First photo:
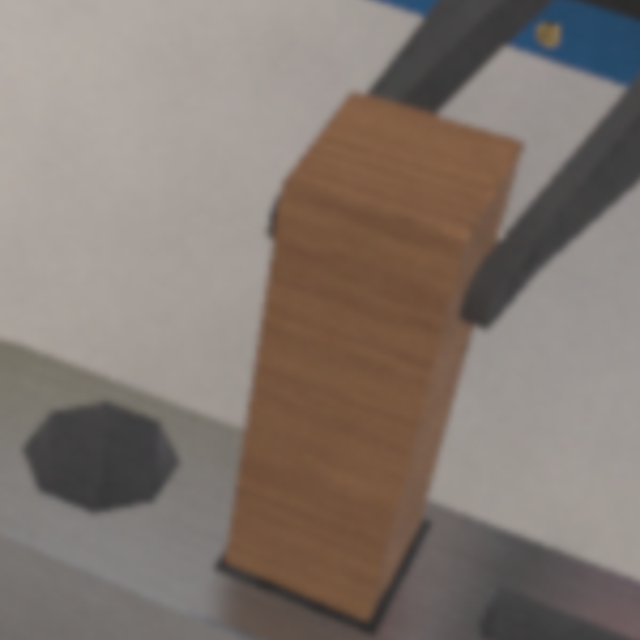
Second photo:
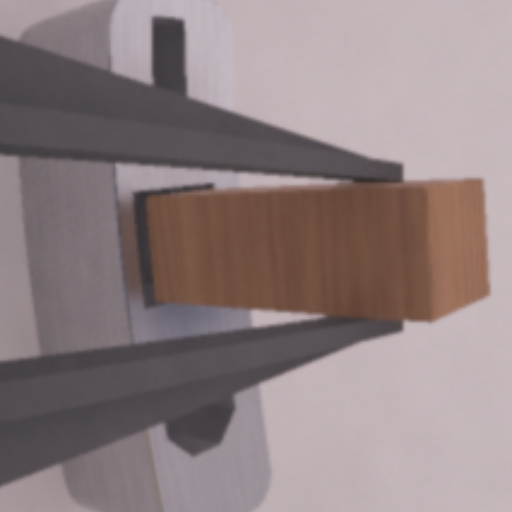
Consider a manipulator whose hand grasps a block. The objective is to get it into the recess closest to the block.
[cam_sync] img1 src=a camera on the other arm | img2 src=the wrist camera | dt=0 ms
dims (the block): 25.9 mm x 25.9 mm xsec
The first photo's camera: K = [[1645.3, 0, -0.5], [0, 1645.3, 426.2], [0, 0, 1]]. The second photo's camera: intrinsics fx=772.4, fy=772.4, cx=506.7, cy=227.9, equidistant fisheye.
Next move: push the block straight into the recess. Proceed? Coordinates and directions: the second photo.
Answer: Yes. It's lined up and straight, so slide it straight in.

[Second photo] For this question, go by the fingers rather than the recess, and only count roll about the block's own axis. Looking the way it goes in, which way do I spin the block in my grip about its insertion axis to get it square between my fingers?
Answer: Clockwise

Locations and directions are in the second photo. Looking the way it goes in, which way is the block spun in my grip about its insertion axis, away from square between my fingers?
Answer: Counterclockwise

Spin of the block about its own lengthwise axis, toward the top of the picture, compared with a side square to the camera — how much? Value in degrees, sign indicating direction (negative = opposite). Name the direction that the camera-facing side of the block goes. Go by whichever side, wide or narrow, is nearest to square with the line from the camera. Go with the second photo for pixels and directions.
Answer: -8
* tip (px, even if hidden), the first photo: [323, 542]
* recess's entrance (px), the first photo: [324, 545]
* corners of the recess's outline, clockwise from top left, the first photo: [279, 462], [433, 522], [374, 637], [212, 569]
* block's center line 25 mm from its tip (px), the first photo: [345, 440]
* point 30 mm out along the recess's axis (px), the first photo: [350, 422]
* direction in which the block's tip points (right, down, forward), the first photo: [0.00, 0.71, 0.70]
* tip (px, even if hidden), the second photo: [186, 242]
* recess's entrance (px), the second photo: [180, 243]
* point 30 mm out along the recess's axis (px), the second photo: [264, 244]
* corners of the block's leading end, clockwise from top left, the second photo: [146, 199], [215, 190], [223, 281], [156, 298]
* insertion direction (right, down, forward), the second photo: [-0.92, 0.00, 0.40]
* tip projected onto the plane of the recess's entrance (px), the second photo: [182, 242]
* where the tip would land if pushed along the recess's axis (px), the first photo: [322, 548]
